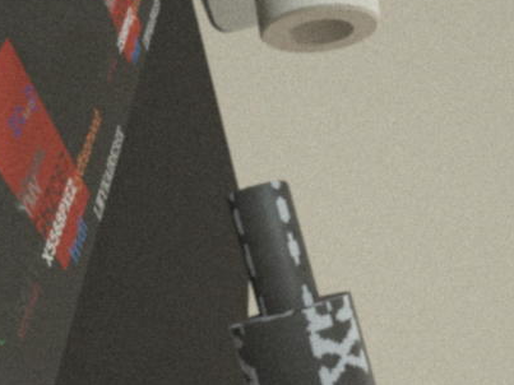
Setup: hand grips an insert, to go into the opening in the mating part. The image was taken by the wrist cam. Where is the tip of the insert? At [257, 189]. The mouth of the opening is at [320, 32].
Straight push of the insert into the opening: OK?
Not yet. Tilt the insert's rear end 8° left, pivoting on its tip. Move the insert 11.1 mm right and 1.0 mm closer to the camera. Then push it straight in.
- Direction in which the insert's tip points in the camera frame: [-0.26, -0.96, -0.07]
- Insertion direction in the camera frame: [-0.12, -0.99, -0.10]
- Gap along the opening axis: 19.2 mm
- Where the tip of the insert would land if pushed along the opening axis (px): [236, 43]
